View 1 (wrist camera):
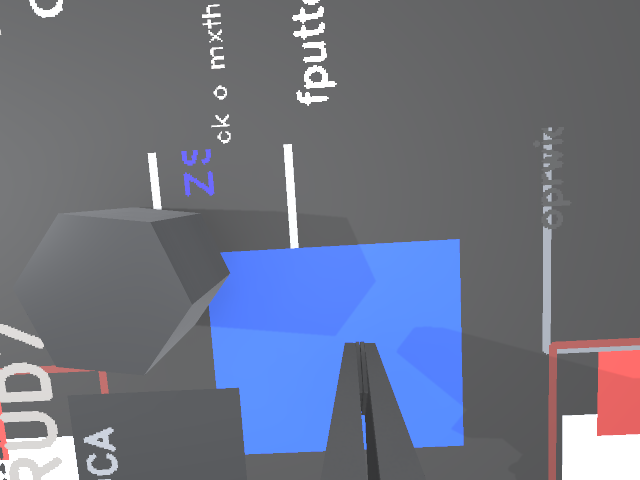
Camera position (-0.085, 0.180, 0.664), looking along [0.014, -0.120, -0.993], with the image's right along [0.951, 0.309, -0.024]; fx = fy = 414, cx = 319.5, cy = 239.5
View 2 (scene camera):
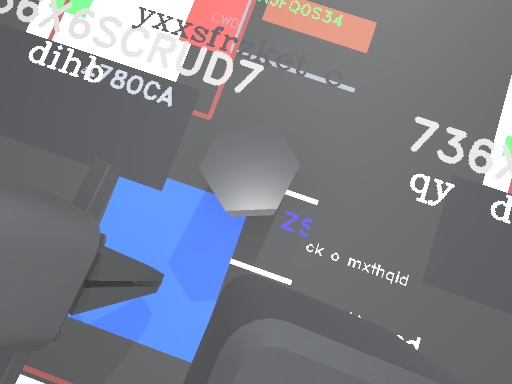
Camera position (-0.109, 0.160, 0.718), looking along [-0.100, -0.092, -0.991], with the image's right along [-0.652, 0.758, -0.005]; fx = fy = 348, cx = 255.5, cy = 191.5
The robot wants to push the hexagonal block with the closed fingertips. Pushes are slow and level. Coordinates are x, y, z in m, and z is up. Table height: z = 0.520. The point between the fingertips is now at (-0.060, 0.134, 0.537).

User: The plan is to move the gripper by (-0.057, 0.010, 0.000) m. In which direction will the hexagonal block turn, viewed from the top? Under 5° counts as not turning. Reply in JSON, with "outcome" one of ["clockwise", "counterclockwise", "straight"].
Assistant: {"outcome": "counterclockwise"}
